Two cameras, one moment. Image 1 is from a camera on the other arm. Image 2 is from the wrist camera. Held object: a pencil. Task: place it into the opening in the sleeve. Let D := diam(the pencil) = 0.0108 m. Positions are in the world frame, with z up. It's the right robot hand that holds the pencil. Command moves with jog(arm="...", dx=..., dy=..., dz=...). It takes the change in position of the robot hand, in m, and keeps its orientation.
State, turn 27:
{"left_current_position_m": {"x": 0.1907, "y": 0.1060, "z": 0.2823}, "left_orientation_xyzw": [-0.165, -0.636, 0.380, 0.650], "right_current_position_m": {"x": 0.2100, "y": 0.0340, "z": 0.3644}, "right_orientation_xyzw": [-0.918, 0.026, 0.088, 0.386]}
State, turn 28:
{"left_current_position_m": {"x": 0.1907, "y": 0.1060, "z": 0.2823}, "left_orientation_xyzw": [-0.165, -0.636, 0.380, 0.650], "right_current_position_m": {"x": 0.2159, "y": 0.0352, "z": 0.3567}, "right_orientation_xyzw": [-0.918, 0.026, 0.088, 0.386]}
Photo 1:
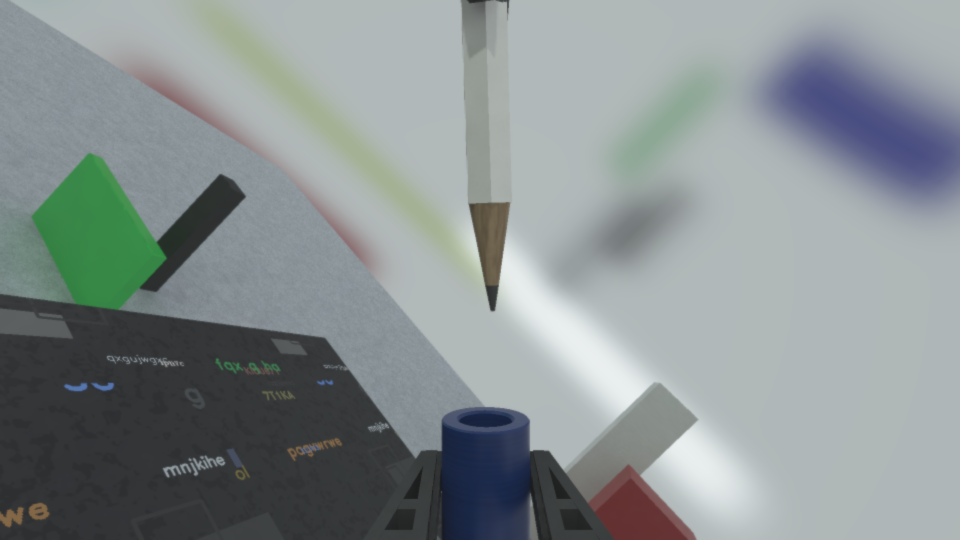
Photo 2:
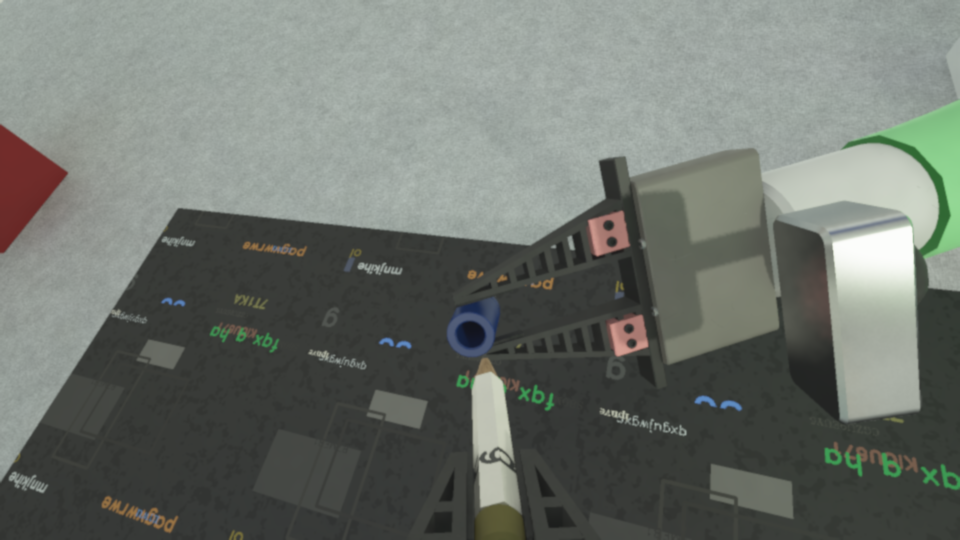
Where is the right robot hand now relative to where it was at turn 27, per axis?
{"x": 0.0059, "y": 0.0012, "z": -0.0077}
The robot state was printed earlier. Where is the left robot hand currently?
{"x": 0.1907, "y": 0.1060, "z": 0.2823}
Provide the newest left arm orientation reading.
[-0.165, -0.636, 0.380, 0.650]
